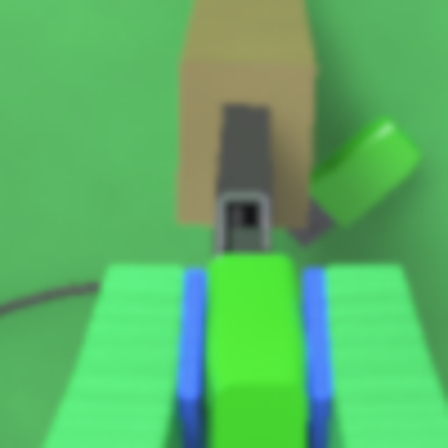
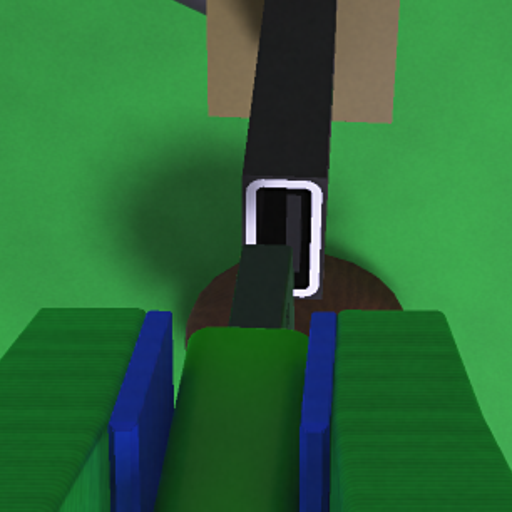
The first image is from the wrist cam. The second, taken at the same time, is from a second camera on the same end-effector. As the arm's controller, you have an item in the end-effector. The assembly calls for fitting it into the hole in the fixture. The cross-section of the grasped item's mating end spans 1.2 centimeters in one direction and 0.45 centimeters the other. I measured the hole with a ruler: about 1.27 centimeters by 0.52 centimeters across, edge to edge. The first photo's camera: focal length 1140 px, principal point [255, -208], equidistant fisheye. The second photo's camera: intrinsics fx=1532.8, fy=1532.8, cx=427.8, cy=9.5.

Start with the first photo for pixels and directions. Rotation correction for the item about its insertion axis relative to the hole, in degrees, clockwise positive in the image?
+2
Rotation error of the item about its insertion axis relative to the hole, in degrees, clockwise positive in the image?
-2
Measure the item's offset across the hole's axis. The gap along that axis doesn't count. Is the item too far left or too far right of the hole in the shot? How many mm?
Right, 0.8 mm
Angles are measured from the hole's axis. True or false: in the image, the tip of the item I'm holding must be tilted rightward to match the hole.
True
